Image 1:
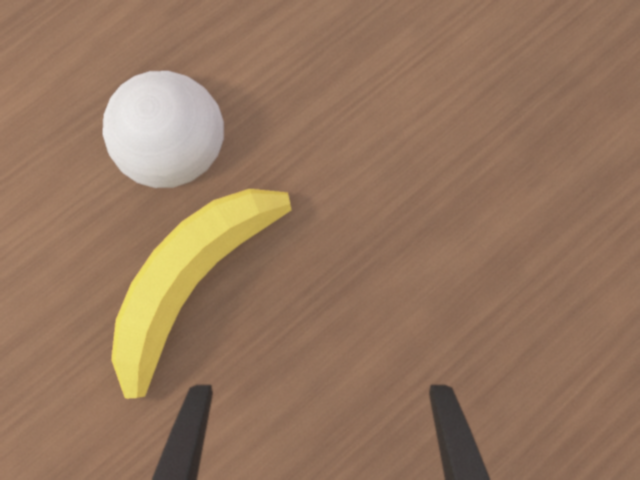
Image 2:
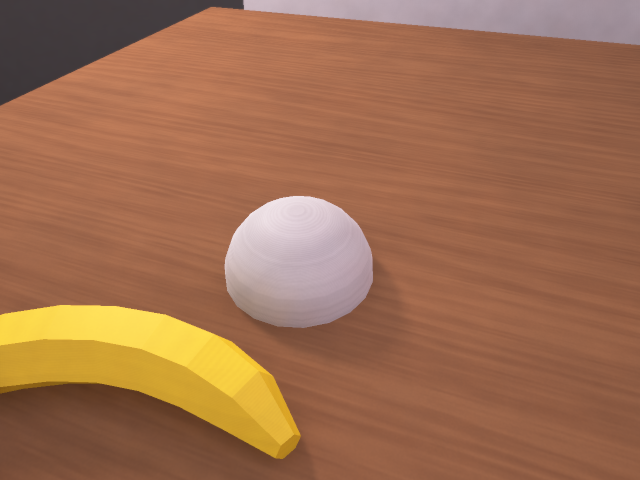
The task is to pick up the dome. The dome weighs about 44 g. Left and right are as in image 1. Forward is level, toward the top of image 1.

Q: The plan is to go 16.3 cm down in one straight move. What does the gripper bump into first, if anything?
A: The table
